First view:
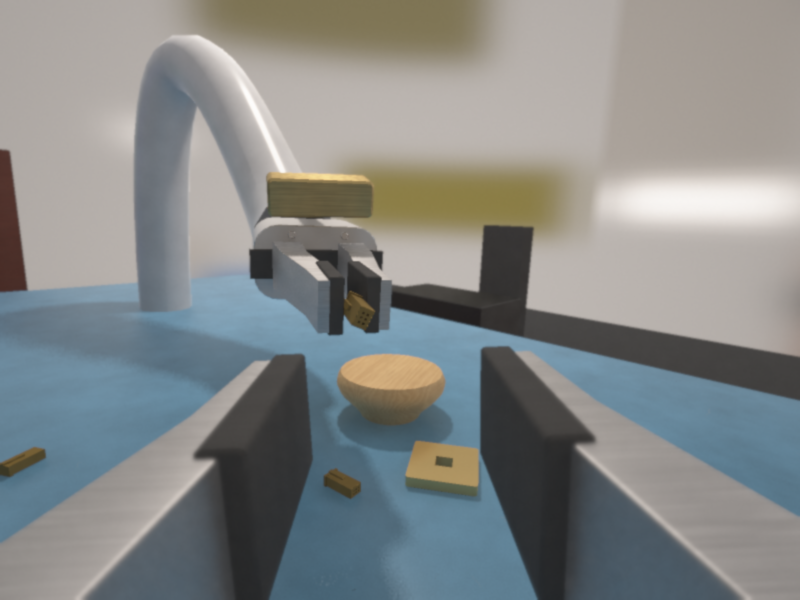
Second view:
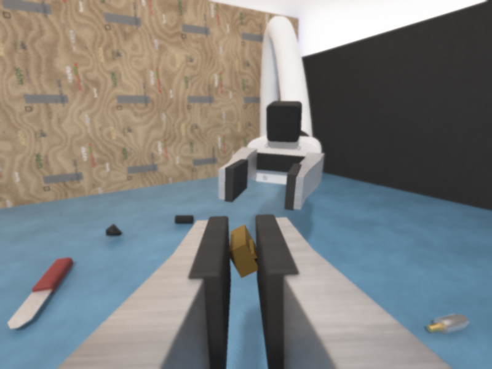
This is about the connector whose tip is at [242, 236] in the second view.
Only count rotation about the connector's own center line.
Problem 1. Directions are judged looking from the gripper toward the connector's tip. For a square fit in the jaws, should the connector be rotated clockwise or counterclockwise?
Clockwise
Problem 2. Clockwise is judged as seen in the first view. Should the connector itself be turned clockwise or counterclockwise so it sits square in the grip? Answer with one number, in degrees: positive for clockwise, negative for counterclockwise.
-25
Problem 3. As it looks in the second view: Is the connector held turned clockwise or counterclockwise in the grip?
Counterclockwise
